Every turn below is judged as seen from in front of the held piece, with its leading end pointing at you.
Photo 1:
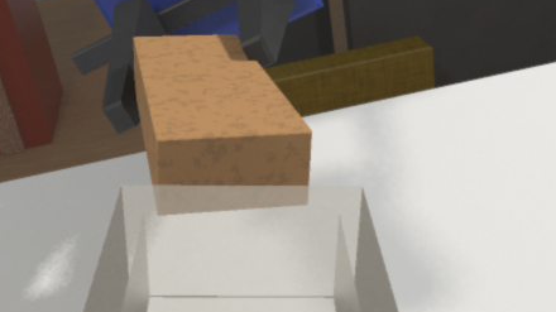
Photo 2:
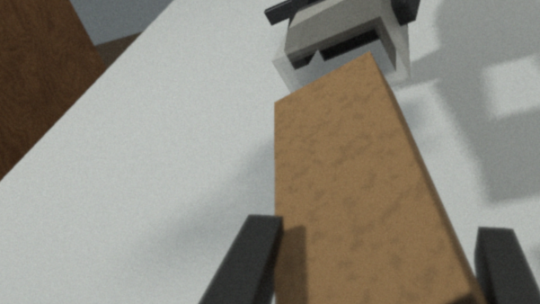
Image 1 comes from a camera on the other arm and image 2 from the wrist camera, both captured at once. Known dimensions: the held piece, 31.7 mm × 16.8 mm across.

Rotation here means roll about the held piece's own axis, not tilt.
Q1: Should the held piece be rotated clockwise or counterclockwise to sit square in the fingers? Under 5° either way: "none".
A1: Counterclockwise
